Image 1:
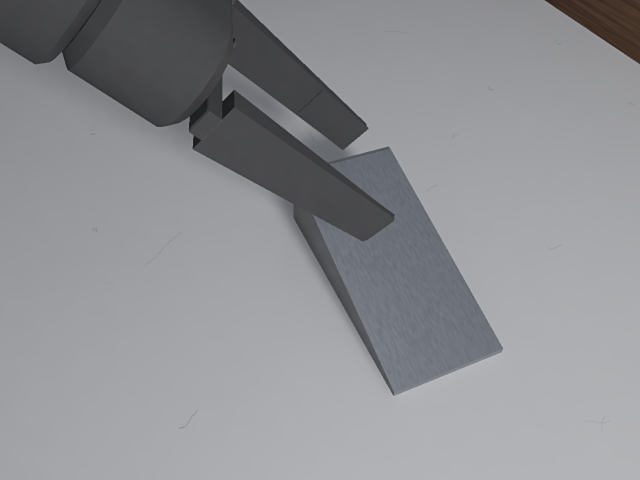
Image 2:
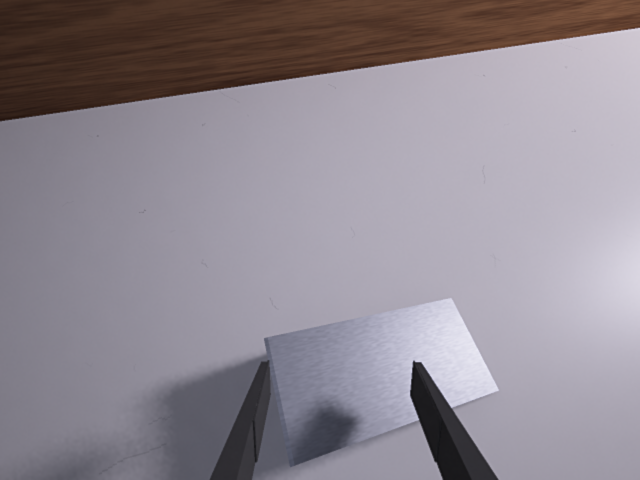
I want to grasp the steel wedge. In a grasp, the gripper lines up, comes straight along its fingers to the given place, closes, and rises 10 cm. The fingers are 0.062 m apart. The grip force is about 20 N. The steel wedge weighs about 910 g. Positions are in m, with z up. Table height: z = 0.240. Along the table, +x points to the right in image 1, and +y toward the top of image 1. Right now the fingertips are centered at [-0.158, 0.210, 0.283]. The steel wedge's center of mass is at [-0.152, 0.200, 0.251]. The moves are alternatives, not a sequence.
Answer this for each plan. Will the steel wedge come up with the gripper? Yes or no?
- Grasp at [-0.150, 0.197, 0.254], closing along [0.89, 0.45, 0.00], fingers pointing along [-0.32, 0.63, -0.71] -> Yes
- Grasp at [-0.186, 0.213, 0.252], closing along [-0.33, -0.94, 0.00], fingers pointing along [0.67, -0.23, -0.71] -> No
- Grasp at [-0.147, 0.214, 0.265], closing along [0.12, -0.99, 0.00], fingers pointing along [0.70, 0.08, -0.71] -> No
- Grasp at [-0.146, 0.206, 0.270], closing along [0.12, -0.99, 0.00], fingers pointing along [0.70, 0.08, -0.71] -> No
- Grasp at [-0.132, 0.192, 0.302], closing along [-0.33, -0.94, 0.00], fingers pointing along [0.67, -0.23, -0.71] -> No
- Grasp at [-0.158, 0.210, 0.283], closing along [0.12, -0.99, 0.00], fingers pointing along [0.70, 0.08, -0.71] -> No
